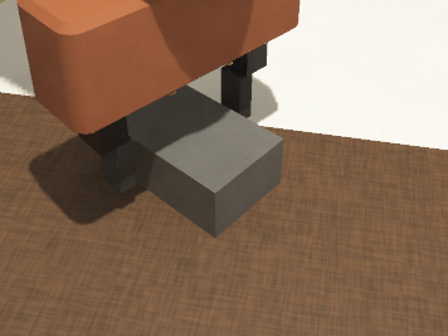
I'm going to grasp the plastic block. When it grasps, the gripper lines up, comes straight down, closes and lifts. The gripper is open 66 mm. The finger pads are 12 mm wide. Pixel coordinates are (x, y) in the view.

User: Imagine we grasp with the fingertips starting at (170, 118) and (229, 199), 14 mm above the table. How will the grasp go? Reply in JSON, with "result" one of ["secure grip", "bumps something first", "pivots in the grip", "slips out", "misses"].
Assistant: {"result": "bumps something first"}
